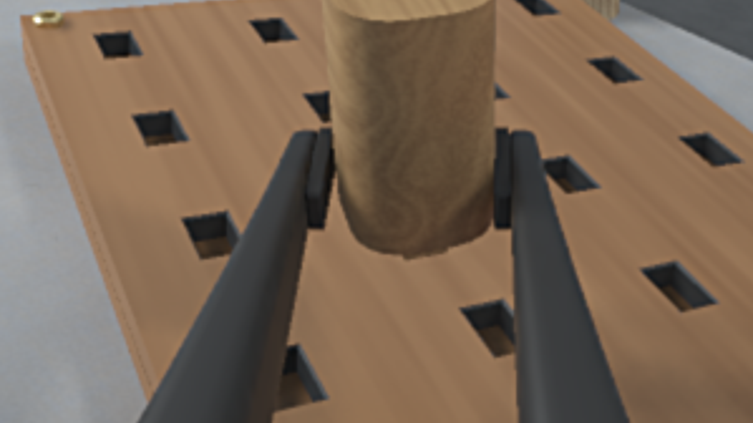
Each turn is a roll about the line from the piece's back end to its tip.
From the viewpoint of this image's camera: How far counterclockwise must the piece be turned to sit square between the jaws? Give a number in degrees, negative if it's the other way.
-17
